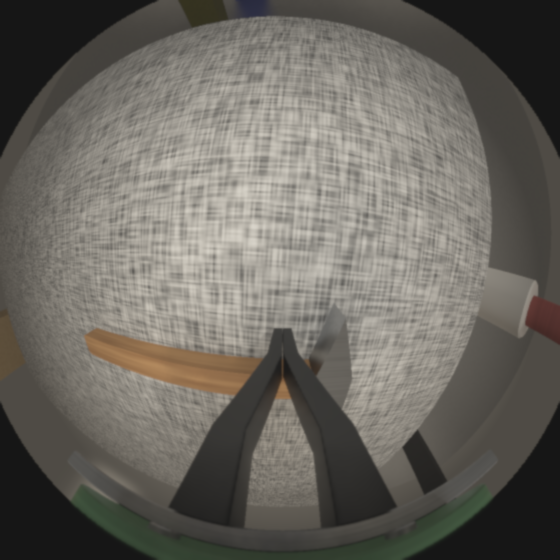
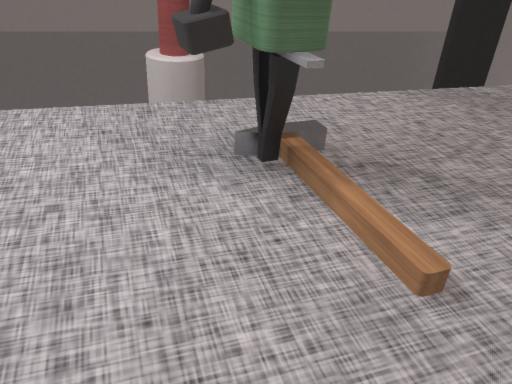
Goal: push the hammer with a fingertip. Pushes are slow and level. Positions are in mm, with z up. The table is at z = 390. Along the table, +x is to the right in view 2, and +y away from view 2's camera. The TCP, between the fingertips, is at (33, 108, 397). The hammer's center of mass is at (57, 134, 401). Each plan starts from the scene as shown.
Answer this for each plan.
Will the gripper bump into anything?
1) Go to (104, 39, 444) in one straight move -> No.
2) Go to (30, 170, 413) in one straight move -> Yes.
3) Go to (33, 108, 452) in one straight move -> No.
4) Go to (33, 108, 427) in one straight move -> No.
